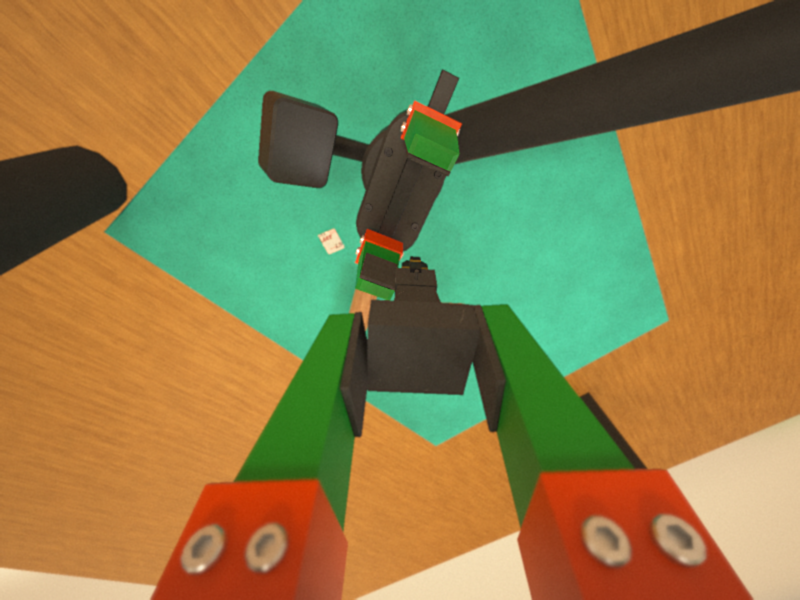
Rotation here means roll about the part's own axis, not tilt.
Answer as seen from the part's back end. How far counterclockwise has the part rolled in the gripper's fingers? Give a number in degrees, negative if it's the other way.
-8

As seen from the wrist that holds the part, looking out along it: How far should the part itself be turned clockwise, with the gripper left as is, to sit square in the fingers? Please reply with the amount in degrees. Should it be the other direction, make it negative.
-8
